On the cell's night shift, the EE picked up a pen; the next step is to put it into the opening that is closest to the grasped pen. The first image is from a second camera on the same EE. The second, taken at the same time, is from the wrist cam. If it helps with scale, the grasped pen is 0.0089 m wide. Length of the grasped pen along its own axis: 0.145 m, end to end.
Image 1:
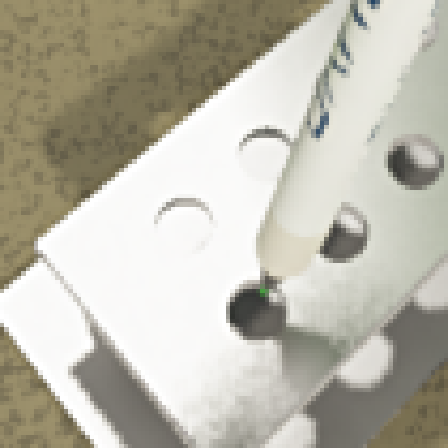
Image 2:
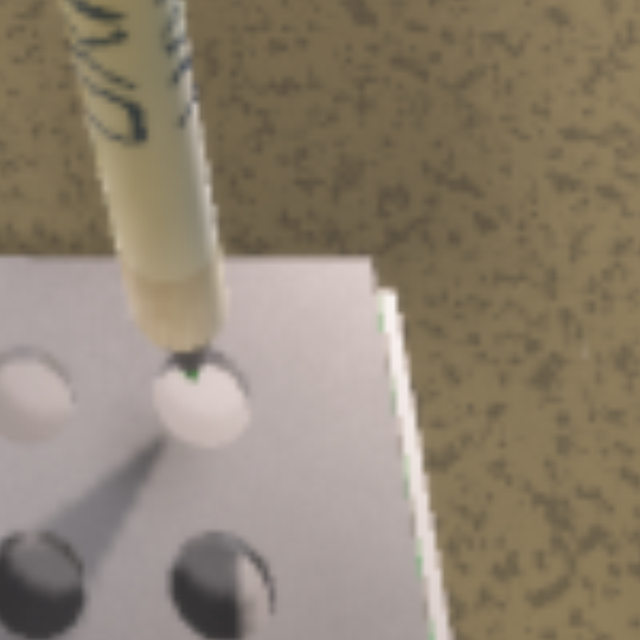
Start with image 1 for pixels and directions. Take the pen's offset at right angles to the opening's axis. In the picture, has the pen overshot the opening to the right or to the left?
It has overshot to the right.
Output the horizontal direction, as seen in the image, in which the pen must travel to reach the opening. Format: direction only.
left
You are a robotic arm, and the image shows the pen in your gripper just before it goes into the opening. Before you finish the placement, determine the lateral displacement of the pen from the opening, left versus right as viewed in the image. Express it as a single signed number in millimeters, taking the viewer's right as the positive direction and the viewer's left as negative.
+0.9 mm
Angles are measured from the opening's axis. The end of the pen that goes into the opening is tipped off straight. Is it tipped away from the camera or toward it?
toward
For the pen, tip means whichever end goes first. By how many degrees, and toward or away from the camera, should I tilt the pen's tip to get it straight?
3.1 degrees, away from the camera.
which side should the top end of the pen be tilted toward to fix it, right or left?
left
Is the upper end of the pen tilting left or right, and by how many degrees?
Right, 8.3 degrees
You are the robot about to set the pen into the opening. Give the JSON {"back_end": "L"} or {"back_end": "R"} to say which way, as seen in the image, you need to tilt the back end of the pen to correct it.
{"back_end": "L"}
